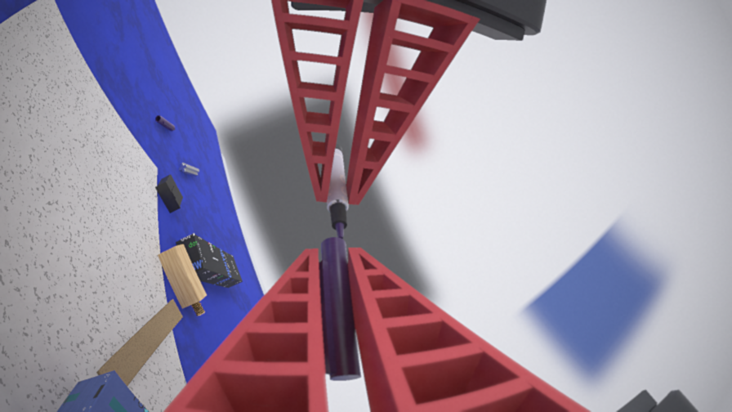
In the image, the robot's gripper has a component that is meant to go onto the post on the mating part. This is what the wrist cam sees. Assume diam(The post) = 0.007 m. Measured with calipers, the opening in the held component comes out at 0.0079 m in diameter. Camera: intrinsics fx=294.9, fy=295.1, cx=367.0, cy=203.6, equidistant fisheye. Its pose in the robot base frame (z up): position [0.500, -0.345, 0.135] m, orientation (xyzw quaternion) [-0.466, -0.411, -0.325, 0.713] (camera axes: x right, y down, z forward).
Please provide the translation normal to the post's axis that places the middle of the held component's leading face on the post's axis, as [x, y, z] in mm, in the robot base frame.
[0.4, -1.6, 3.1]
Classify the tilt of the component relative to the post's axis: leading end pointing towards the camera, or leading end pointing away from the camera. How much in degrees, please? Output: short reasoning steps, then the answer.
Leading end at [333, 244]
50 mm back along its center line: [345, 372]
If it were straight, that would be at [344, 372]
The difference has a component of 0.8 px away from the camera
At about 0.67 px/mm, that's 0.8 / 0.67 = 1.2 mm
Its rear end leans asin(1.2 / 50) = 1° that way, so its leading end points towards the camera
=> Towards, 1 degree
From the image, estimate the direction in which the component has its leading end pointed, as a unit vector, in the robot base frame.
[-0.86, 0.39, 0.33]
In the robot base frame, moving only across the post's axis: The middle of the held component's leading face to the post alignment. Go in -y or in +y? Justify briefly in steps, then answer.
Move right ≈ 3.0 mm, along [0.35, 0.00, 0.94]
Move away from the camera ≈ -1.8 mm, along [0.38, 0.91, -0.15]
y: 3.0 × 0.0 + -1.8 × 0.91 = -1.6 mm
=> -y
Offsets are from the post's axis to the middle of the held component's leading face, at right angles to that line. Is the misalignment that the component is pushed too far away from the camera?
Yes
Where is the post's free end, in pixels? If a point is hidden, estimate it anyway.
[340, 238]
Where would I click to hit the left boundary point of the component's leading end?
[320, 245]
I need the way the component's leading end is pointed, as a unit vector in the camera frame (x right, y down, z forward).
[-0.13, -0.72, 0.68]
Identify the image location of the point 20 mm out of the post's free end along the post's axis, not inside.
[344, 282]
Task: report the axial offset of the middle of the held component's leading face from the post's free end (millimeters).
1.3 mm
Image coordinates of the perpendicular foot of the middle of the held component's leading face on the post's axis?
[340, 240]
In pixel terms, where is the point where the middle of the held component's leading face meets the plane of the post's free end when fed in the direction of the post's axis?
[333, 241]
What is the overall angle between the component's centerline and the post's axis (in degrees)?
1 degree
